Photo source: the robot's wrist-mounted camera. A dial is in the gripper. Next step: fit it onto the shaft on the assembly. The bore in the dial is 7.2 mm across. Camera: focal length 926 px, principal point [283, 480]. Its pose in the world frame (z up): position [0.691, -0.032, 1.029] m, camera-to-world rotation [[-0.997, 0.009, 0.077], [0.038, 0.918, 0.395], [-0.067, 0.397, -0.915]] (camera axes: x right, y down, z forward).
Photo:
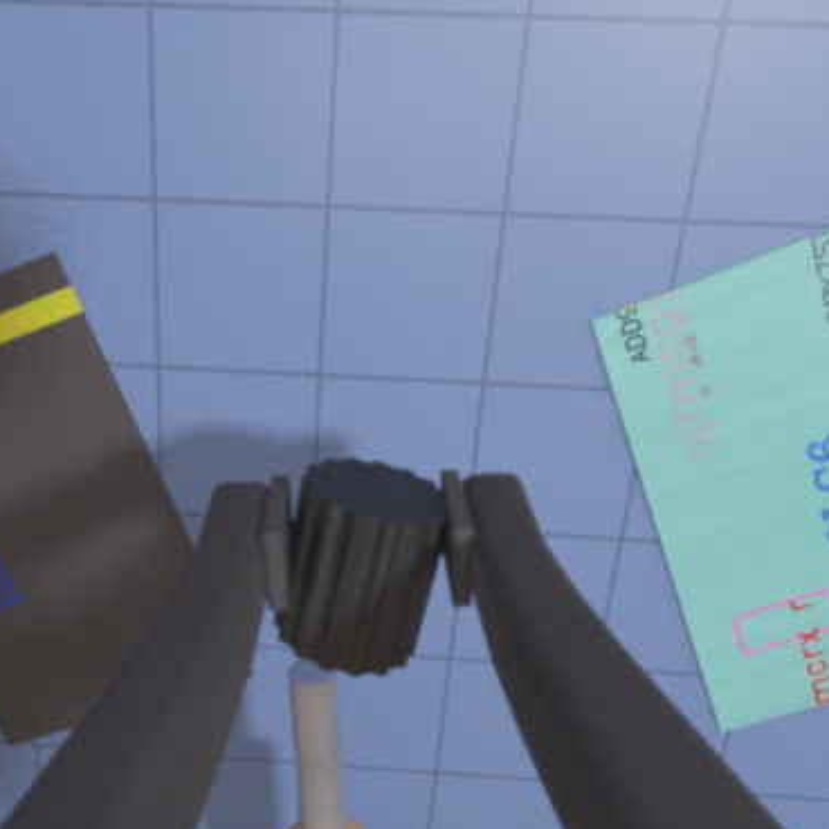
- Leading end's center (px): [343, 634]
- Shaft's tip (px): [312, 671]
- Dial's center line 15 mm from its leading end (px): [369, 525]
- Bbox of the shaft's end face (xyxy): [287, 657, 336, 685]
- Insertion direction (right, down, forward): [0.08, 0.92, 0.39]
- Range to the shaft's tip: 13.1 cm
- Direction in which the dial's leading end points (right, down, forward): [-0.18, 0.90, 0.39]
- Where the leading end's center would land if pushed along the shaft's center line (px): [348, 717]
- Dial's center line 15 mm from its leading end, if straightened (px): [337, 524]

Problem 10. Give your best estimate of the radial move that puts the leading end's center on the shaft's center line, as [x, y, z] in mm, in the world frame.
[5.1, 0.2, -10.4]

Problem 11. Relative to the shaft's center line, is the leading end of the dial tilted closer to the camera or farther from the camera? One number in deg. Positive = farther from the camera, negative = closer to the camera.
0

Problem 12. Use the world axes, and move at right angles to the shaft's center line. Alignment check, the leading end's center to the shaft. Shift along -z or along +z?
-z

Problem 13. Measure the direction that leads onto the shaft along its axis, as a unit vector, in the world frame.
[-0.04, 1.00, 0.00]

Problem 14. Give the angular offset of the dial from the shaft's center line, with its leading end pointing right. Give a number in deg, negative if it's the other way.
-14

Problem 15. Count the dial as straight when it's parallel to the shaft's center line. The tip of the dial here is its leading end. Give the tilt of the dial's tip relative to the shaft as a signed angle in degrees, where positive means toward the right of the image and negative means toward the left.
-14°

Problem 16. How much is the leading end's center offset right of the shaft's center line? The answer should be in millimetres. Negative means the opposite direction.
4

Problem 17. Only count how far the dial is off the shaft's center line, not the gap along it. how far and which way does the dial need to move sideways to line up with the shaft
4 mm left

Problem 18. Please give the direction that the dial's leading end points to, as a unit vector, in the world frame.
[0.21, 0.98, 0.01]

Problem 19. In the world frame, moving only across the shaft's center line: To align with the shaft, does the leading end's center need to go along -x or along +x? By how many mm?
+x, 5 mm

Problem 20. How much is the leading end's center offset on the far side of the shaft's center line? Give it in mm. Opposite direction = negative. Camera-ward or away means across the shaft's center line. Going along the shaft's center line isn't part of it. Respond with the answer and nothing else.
-11

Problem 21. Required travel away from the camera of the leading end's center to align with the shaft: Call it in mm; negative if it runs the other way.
11
